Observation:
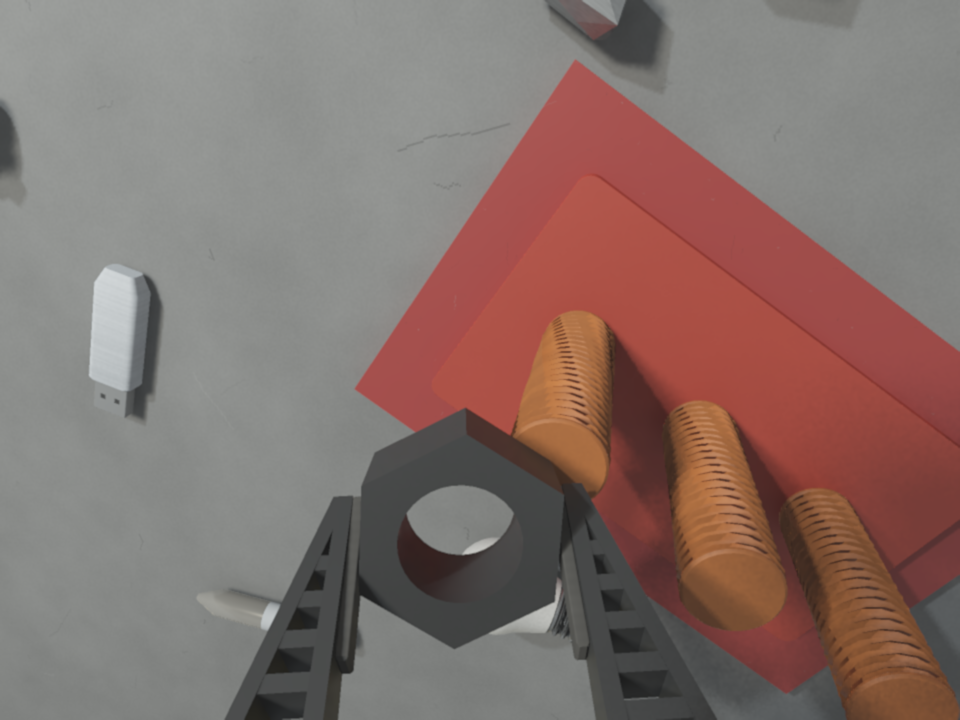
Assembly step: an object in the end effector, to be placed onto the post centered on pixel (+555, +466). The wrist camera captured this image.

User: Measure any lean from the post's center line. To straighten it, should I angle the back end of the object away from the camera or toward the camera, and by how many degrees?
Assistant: Away from the camera, 14 degrees
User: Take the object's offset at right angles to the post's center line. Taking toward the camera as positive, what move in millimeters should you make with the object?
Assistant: 10.4 mm
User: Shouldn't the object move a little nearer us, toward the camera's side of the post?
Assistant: Yes
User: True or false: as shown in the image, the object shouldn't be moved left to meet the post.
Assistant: True
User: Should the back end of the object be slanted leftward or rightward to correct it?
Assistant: It should be slanted leftward.
